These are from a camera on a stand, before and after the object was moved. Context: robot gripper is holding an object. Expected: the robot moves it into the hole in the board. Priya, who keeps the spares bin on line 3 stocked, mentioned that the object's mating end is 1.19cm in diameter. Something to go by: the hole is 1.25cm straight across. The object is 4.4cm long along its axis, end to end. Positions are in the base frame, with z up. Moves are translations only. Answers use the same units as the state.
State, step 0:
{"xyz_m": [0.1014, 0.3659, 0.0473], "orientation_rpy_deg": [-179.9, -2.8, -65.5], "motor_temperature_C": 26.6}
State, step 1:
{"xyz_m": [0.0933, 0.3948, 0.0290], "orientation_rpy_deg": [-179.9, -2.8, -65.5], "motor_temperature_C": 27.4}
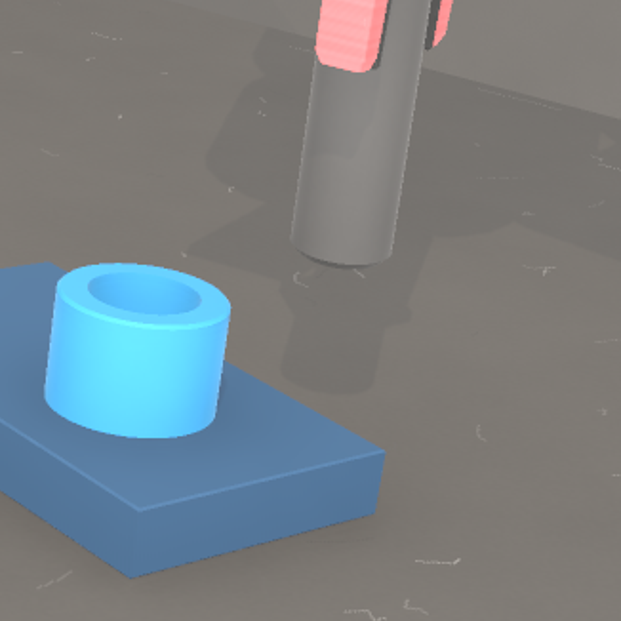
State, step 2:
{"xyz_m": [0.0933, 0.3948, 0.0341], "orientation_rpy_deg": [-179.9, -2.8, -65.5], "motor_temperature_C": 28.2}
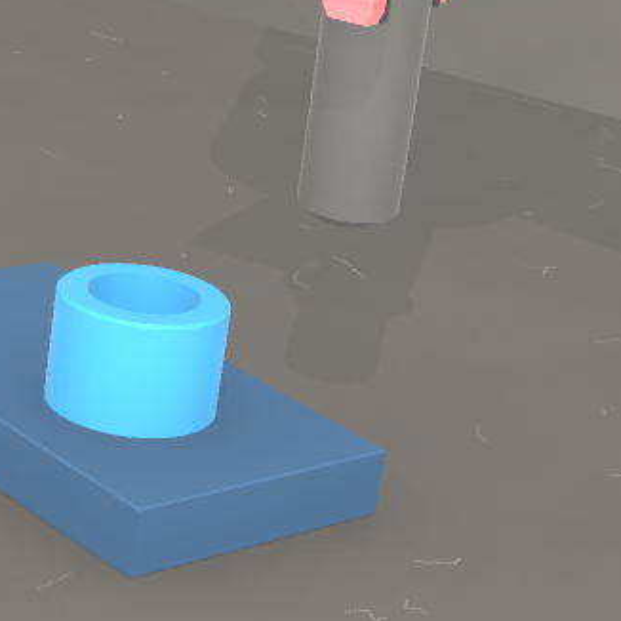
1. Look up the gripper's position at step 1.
[0.0933, 0.3948, 0.0290]
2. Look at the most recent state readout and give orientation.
[-179.9, -2.8, -65.5]
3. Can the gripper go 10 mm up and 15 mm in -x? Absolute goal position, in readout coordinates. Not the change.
[0.0783, 0.3948, 0.0441]
